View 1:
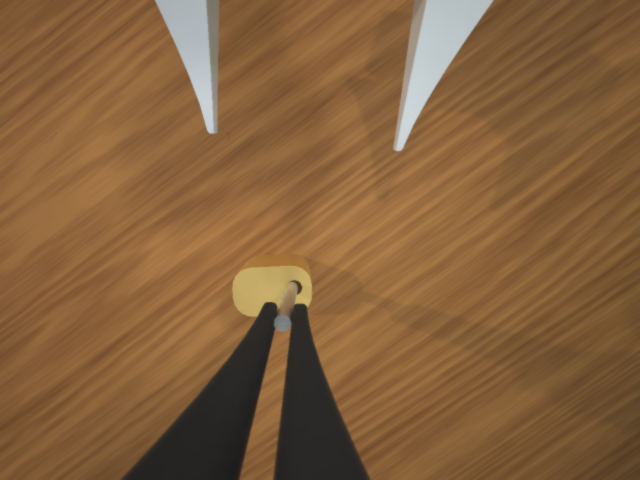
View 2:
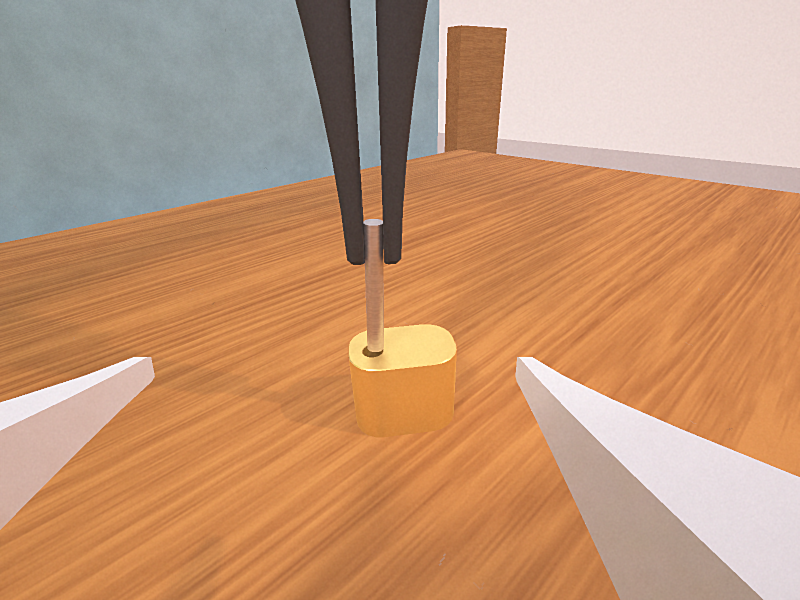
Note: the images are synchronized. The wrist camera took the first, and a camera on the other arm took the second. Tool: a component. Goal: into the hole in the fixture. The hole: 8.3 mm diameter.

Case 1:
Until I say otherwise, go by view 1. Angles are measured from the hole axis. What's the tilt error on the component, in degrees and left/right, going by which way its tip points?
3° right

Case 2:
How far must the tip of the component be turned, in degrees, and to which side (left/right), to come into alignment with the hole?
3 degrees, left

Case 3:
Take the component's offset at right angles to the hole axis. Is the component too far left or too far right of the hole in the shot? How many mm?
Left, 1 mm
